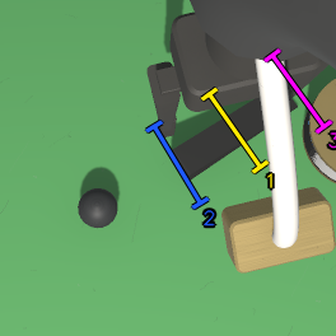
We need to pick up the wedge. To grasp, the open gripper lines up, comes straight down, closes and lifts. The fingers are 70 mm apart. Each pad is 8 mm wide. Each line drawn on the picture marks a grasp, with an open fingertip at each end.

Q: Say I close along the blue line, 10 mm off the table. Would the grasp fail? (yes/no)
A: no
